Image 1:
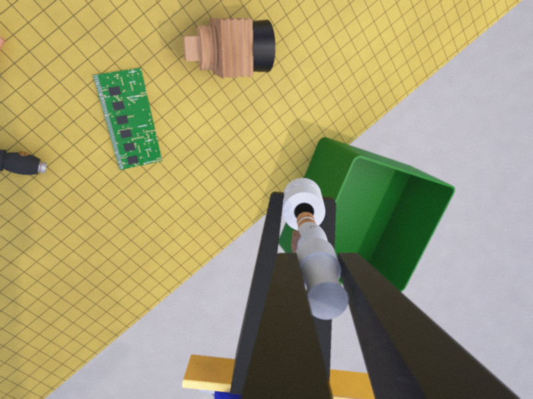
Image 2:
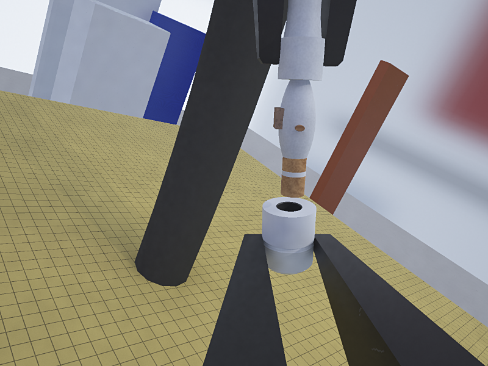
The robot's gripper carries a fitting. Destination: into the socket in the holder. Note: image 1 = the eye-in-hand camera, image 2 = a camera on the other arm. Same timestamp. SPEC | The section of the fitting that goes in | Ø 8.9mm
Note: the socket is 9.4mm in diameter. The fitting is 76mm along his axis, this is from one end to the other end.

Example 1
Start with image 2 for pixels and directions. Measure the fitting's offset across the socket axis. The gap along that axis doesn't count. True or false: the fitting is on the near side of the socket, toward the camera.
True
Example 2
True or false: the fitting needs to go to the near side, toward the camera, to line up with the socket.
False
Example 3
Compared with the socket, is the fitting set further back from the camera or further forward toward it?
Further forward
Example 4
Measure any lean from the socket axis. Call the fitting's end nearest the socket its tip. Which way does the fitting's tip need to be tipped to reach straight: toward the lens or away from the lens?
Away from the lens, by 5°.
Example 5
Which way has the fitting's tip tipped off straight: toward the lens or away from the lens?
Toward the lens, by 5°.
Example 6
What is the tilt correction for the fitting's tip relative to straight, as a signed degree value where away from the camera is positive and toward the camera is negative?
+5°
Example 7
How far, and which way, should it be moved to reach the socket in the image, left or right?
1 mm left
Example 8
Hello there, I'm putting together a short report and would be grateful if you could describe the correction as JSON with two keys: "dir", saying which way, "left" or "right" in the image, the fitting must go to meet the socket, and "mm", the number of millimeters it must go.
{"dir": "left", "mm": 1}
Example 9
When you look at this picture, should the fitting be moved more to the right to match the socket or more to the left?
left
